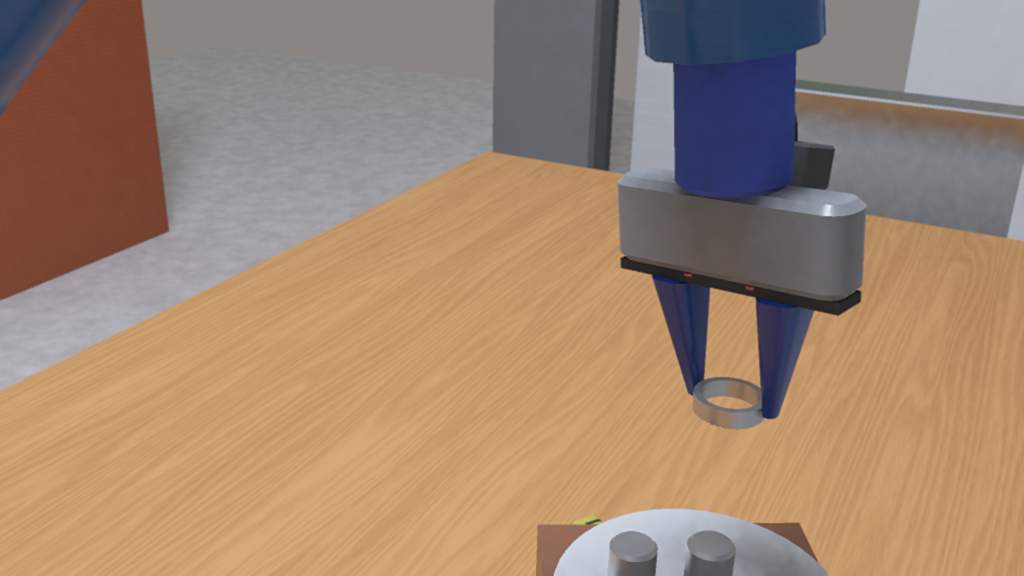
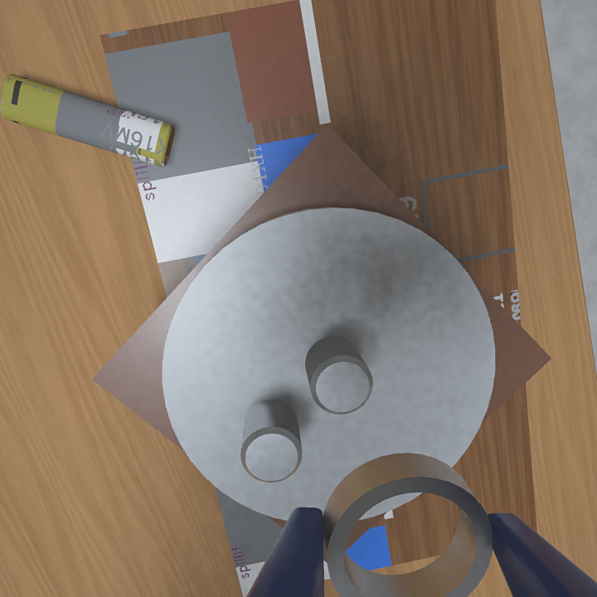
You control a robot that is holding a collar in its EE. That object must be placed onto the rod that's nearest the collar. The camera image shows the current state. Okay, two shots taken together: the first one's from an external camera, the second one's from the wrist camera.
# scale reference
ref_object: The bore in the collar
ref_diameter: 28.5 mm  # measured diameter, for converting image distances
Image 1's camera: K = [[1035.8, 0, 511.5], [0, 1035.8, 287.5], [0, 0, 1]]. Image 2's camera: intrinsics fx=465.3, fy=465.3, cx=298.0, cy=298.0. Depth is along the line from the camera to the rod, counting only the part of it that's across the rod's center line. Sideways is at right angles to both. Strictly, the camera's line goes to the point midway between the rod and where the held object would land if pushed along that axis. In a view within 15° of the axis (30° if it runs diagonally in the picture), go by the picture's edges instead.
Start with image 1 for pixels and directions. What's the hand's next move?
It's lined up and straight, so guide it straight on.
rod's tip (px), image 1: [711, 542]
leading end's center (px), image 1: [728, 410]
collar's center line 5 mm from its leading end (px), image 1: [729, 401]
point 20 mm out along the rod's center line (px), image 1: [715, 511]
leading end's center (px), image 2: [398, 522]
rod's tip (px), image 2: [342, 387]
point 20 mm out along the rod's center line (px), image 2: [351, 410]
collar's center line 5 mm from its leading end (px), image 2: [405, 537]
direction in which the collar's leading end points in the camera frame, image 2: [-0.07, -0.21, 0.97]
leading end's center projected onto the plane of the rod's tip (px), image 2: [342, 385]
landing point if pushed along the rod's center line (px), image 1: [712, 542]
